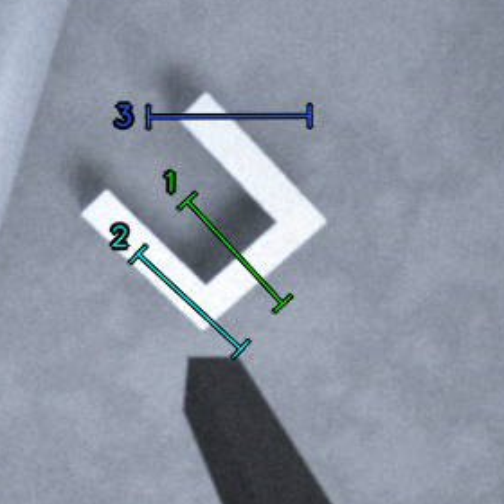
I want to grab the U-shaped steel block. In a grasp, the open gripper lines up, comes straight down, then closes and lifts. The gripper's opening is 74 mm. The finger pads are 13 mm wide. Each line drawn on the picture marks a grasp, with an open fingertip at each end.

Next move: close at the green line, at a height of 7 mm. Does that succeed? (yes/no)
yes
